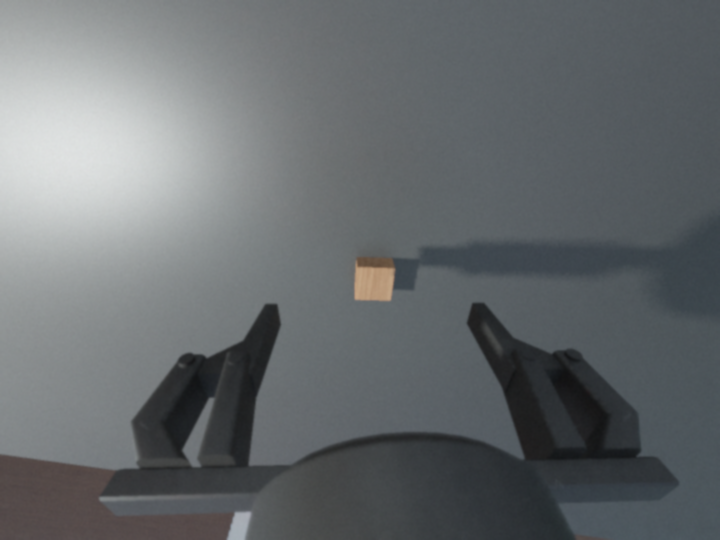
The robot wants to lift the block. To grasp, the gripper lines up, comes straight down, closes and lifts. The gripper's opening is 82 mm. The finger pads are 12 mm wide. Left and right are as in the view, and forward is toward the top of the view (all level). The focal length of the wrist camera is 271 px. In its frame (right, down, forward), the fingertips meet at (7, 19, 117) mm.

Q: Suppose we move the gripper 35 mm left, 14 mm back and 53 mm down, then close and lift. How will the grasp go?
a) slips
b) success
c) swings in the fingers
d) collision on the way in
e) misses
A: d

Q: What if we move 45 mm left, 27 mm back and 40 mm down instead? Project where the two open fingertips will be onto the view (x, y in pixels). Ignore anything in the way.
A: (225, 307) and (361, 307)

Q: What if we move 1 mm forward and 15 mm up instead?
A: (270, 337) and (483, 335)

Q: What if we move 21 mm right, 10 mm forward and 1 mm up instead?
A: (328, 296) and (525, 295)

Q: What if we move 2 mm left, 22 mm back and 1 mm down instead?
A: (283, 350) and (455, 348)
